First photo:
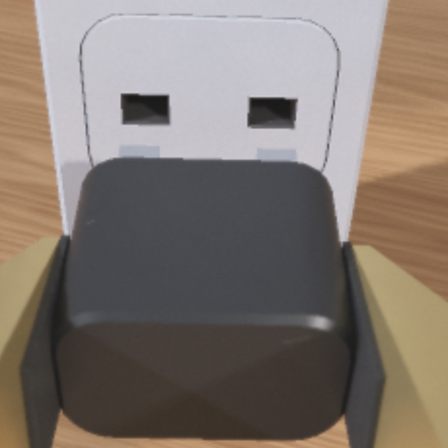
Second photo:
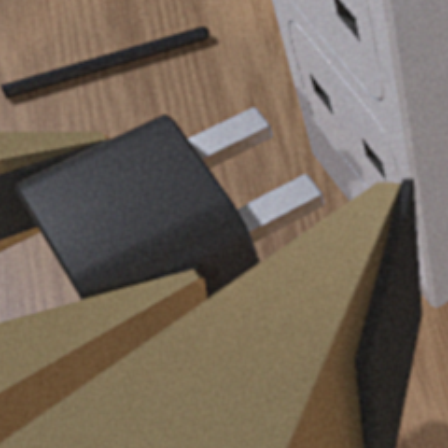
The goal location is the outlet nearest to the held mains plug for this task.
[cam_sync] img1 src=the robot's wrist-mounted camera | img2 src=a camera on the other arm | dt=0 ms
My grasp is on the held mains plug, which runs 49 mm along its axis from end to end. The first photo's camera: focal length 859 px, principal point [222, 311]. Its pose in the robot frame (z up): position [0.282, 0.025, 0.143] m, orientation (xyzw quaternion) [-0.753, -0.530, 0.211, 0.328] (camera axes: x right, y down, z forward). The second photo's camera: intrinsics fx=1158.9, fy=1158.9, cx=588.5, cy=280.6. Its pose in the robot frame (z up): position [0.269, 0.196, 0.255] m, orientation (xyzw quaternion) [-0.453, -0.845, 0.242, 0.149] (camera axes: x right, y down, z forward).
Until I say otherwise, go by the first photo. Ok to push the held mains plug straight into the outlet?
Yes. It's lined up and straight, so slide it straight in.

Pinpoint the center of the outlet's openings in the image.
[208, 111]

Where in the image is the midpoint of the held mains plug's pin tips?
[208, 155]

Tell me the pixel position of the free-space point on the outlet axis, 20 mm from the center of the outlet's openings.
[207, 178]

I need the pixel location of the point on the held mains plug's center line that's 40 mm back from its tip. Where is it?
[204, 331]

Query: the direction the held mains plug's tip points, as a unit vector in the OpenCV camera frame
[0.00, -0.70, 0.72]

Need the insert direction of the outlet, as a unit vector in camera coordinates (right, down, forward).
[0.00, -0.70, 0.72]

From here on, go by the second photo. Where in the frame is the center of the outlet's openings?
[347, 126]

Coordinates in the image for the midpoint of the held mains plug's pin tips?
[290, 154]

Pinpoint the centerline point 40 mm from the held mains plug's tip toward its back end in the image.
[108, 246]

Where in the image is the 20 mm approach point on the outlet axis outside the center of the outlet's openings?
[262, 168]

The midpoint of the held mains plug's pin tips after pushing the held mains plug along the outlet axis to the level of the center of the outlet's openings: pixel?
[347, 126]

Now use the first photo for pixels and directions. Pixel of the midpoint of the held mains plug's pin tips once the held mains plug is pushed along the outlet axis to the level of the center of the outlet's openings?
[208, 111]
